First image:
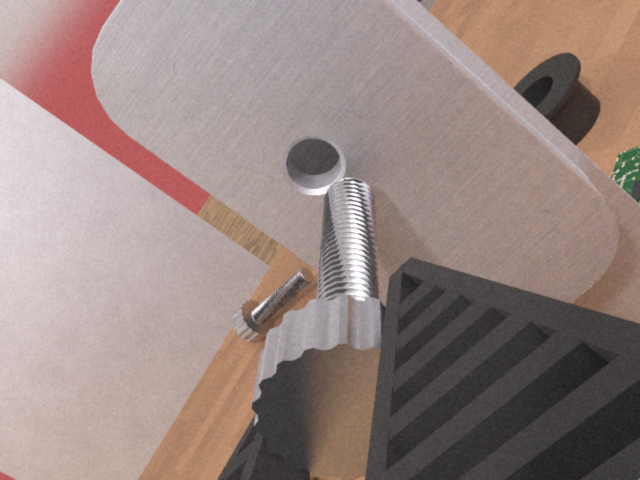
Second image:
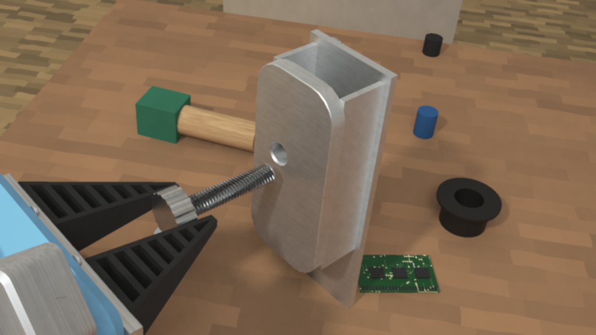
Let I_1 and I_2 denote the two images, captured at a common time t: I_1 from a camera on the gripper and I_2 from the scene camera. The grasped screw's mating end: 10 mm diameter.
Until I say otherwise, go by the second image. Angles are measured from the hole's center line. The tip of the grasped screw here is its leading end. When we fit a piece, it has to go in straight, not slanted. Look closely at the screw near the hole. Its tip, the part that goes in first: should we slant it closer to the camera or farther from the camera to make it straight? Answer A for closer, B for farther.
B

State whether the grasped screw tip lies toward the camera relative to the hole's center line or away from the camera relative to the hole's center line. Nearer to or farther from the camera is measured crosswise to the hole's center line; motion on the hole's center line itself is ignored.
Away

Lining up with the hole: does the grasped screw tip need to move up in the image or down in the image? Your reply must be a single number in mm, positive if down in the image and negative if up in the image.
-6.5

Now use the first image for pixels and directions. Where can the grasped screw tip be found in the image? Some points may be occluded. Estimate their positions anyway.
(349, 199)

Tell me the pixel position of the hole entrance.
(313, 166)

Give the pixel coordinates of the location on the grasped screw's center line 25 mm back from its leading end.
(348, 272)

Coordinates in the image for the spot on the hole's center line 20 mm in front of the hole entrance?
(311, 212)

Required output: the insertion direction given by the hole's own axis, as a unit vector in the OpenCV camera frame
[0.00, -0.49, 0.87]

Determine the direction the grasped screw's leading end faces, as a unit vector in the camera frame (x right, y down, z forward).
[0.03, -0.53, 0.85]

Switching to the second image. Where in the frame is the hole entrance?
(278, 153)

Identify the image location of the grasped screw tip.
(269, 172)

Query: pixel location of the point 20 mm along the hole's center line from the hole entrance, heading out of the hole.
(245, 168)

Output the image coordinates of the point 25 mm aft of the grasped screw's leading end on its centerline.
(226, 191)

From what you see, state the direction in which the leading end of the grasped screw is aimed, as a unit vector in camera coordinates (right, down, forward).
[0.78, -0.34, 0.53]

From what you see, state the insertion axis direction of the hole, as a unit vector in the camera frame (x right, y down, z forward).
[0.74, -0.37, 0.56]

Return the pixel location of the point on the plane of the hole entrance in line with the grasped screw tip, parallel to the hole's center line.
(279, 168)

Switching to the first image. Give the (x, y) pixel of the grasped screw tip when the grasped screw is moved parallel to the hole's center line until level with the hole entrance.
(348, 185)
